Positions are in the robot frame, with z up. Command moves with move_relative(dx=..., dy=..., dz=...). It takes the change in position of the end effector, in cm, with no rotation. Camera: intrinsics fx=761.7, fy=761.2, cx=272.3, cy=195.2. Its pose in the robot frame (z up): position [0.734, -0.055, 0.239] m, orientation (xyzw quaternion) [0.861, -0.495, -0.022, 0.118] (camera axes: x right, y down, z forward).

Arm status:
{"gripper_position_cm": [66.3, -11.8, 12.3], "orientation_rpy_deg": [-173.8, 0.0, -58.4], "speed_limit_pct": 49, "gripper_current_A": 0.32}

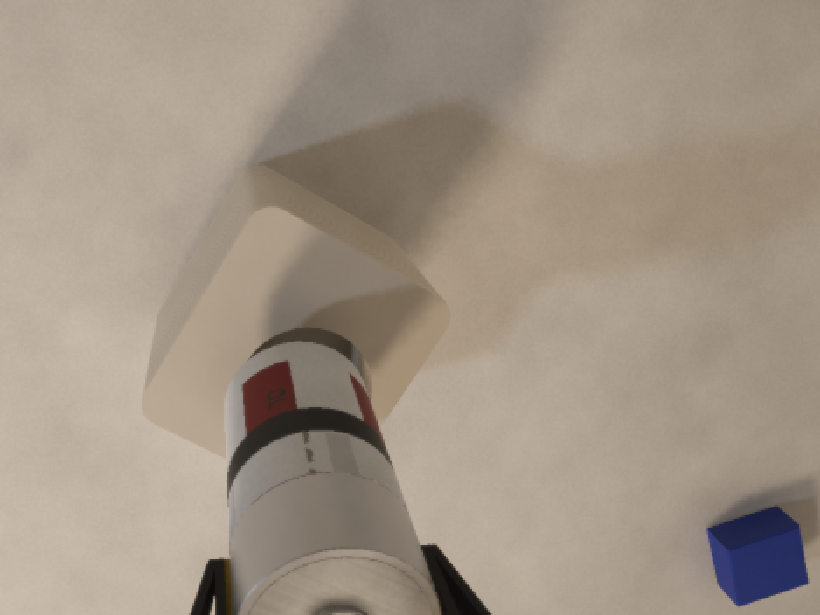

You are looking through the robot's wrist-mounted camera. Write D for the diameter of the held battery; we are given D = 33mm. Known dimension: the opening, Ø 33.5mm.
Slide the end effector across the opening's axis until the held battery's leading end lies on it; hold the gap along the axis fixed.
move_relative(dx=-0.1, dy=-0.5, dz=0.0)

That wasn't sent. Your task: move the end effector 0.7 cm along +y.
move_relative(dx=0.0, dy=0.7, dz=0.0)
